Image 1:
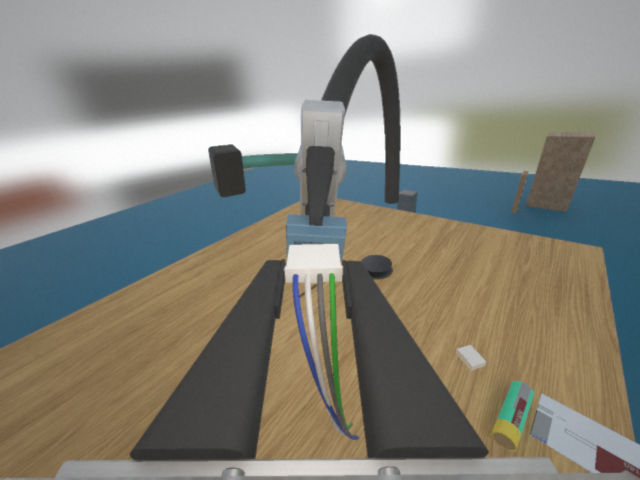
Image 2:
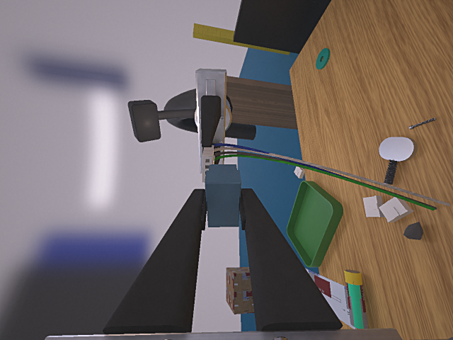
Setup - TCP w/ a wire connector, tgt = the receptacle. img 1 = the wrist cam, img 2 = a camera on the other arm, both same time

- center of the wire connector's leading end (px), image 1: (314, 250)
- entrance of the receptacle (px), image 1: (315, 247)
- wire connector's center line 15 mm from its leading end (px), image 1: (313, 267)
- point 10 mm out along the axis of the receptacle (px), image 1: (314, 257)
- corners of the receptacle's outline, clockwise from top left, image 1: (294, 241), (336, 243), (335, 254), (294, 252)
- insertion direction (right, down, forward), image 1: [0.03, -0.57, 0.82]
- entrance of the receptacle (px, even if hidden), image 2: (223, 185)
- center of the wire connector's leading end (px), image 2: (207, 170)
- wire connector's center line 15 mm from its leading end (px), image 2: (208, 161)
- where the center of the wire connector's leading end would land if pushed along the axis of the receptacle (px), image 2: (205, 184)
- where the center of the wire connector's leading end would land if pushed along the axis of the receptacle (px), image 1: (315, 230)

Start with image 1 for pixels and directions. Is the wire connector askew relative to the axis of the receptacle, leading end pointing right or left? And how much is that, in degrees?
2.2° left

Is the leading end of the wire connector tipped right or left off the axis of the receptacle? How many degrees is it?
2.2° left

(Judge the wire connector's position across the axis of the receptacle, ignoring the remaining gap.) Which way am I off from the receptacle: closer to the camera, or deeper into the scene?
Closer to the camera.

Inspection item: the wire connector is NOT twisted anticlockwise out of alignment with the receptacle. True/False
False

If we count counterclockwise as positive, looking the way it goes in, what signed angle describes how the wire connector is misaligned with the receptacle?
4.1°
